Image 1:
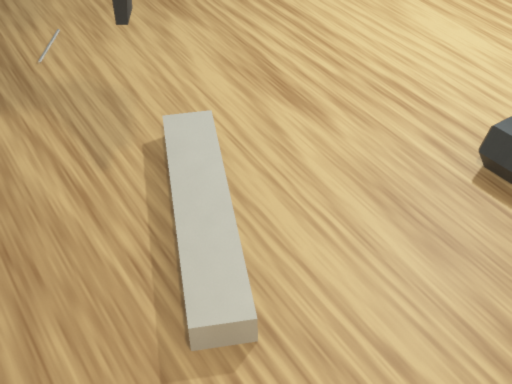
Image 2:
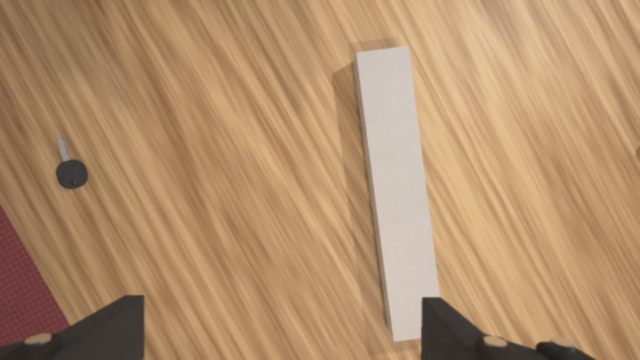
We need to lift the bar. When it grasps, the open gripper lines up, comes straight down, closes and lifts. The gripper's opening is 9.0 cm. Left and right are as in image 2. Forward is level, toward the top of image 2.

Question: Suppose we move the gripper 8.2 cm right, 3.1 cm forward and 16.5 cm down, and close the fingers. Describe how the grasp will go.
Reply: It's held firmly, and lifts cleanly.
